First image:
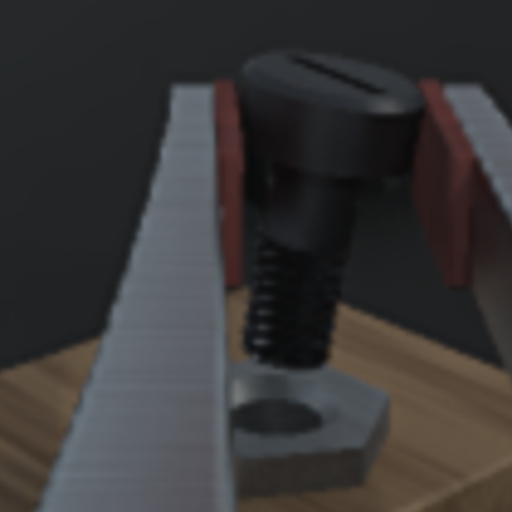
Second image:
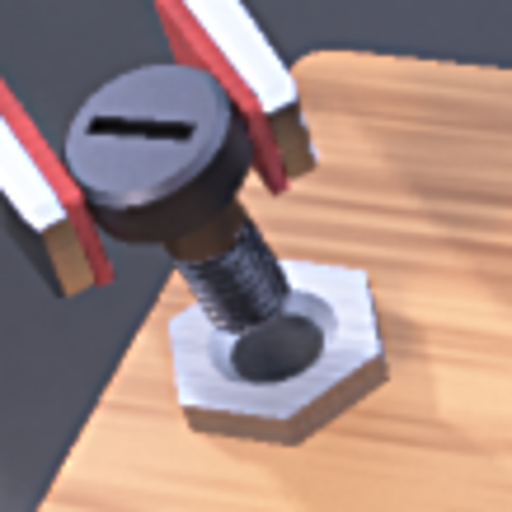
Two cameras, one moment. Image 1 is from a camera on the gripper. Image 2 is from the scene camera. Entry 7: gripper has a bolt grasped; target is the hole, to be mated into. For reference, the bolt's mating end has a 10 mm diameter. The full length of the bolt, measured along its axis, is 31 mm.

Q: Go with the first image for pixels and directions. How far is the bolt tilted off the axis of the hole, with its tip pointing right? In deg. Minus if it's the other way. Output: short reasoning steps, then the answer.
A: Tip at [284, 353]
30 mm back along its center line: [334, 81]
If it were straight, that would be at [289, 80]
The difference has a component of 45.4 px right
At about 9.86 px/mm, that's 45.4 / 9.86 = 4.6 mm
Its tail end leans asin(4.6 / 30) = 9° that way, so its tip points left
So: -9

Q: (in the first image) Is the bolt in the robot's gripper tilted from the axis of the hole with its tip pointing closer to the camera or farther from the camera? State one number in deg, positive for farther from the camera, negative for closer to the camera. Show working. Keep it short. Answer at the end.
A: If it were straight, the bolt would be seen about 65° from end-on
It's seen about 68° from end-on
Its tail end leans 68 - 65 = 3° farther from the camera, so its tip points closer to the camera
So: -3

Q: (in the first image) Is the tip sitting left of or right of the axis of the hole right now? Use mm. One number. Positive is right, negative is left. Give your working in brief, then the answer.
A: Tip at [284, 353], hole at [275, 404]
Gap along the axis ≈ 6.1 mm
Pushed straight in, it lands at [282, 405]
Its miss has a component of 8.0 px right
Scale that way ≈ 9.26 px/mm
Offset = 8.0 / 9.26 = 0.9 mm
So: 0.9
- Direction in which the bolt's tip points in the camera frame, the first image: [-0.16, 0.95, 0.28]
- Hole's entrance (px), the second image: [272, 336]
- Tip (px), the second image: [250, 300]
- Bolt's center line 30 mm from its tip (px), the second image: [143, 132]
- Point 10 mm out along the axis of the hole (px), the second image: [249, 274]
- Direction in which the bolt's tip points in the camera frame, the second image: [0.36, 0.56, 0.75]
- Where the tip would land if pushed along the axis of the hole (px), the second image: [264, 338]

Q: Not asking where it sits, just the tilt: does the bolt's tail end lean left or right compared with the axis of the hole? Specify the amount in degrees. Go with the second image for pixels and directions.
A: Left, 8°

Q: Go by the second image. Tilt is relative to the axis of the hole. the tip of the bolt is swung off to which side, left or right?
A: right

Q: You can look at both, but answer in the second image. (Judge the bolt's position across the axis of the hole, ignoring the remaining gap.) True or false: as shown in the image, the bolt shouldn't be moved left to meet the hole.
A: True

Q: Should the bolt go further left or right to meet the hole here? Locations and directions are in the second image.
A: right
